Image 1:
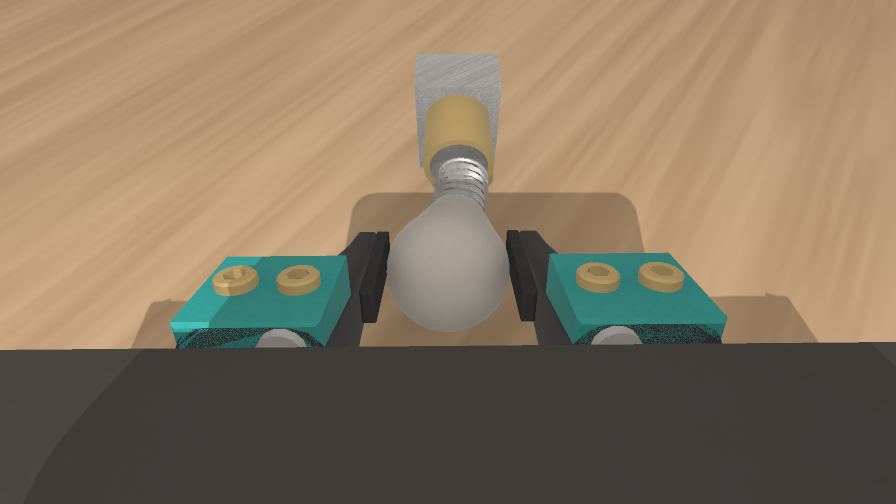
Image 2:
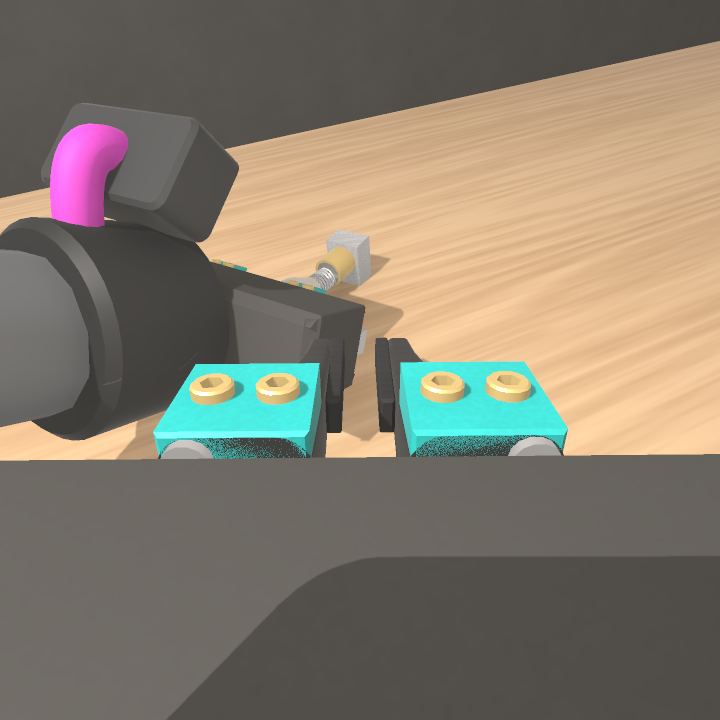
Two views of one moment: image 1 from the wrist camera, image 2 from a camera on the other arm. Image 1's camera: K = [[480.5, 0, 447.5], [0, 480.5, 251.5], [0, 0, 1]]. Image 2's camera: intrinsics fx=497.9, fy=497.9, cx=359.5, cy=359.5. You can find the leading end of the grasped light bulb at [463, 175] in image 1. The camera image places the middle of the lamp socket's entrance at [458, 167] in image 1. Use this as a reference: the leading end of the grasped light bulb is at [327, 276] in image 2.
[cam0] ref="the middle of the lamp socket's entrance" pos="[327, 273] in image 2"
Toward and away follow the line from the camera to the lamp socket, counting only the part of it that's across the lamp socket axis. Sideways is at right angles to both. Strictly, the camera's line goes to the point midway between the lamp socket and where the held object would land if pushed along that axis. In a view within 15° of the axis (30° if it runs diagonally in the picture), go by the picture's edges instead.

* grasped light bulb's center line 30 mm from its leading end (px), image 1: [445, 284]
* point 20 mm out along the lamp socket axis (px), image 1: [460, 235]
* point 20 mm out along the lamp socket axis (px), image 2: [307, 292]
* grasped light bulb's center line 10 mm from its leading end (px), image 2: [315, 285]
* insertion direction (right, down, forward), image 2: [0.50, -0.61, 0.62]
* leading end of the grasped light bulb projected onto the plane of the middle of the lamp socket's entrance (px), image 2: [329, 275]
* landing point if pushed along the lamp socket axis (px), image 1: [463, 169]

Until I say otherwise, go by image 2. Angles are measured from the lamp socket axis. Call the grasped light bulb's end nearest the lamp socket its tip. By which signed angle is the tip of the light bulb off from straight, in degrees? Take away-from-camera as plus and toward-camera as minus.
-5.5°

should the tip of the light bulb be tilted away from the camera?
yes

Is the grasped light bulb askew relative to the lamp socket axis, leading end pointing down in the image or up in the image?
down

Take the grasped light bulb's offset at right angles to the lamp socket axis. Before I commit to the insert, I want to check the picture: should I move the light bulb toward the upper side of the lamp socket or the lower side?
Move it toward the upper side in the picture.

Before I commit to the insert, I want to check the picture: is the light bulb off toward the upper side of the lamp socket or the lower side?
It's off toward the lower side in the picture.

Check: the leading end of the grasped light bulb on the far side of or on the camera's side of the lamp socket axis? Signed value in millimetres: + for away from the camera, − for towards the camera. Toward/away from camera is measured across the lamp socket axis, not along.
-0.2
